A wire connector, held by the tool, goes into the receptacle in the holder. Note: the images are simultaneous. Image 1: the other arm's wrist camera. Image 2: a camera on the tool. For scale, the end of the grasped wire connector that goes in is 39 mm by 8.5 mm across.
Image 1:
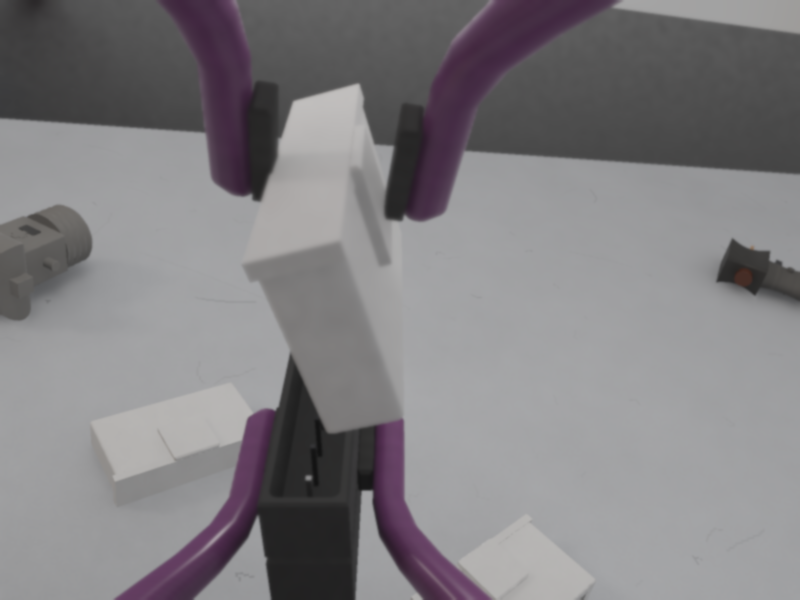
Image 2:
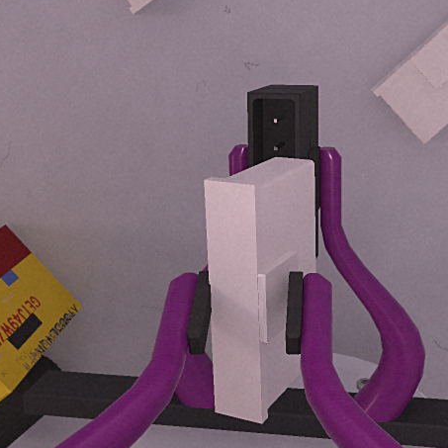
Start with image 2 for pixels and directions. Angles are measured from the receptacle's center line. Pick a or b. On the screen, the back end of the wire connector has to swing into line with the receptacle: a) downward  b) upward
b
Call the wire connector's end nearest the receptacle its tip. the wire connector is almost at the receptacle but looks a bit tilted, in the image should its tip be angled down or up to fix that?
its tip should be angled down.
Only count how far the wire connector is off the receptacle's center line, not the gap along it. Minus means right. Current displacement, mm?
-8.4 mm
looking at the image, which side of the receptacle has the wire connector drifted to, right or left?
right
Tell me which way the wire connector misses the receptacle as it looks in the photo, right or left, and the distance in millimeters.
Right, 8.4 millimeters
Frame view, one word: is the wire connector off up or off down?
down
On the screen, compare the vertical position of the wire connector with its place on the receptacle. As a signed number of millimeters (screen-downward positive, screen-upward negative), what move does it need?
-8.5 mm
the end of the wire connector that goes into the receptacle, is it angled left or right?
right
